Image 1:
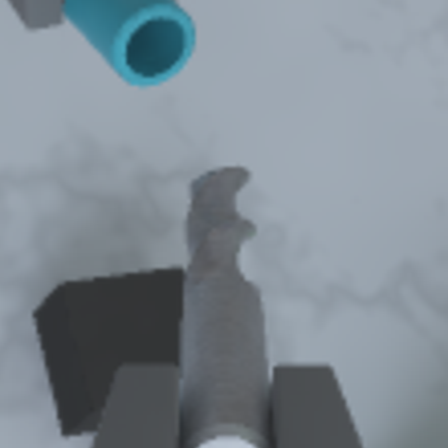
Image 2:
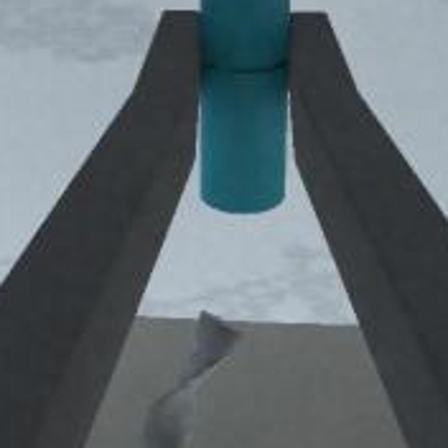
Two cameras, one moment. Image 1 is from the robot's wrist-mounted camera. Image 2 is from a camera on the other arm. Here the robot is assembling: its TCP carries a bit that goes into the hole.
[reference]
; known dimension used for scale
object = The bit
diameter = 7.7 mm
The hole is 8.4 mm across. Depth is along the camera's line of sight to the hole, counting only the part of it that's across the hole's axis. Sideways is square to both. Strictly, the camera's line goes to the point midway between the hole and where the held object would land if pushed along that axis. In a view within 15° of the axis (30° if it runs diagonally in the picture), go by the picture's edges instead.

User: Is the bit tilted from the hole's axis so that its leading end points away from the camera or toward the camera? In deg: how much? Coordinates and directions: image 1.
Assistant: Away, 30°

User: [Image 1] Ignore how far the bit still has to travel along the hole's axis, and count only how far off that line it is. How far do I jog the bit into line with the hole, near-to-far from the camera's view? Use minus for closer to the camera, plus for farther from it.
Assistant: -3 mm

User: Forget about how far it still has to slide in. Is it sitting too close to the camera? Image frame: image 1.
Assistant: No

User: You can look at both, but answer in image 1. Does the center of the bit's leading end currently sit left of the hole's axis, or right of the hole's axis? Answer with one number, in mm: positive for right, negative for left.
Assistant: -5

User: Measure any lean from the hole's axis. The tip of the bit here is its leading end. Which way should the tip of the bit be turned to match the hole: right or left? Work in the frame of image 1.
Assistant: Left

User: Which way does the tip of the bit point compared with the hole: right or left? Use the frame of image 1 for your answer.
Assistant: Right
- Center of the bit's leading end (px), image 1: (219, 182)
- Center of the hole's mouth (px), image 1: (155, 47)
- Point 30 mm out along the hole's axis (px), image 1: (269, 166)
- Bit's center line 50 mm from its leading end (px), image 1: (223, 346)
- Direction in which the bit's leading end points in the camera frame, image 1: [0.03, -0.42, 0.91]
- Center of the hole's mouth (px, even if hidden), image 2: (242, 197)
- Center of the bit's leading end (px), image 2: (223, 322)
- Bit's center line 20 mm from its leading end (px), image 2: (164, 432)
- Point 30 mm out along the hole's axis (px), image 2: (239, 379)
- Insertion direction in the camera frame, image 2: [0.00, -0.96, -0.26]
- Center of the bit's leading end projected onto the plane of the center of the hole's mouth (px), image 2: (224, 181)
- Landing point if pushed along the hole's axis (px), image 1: (136, 90)
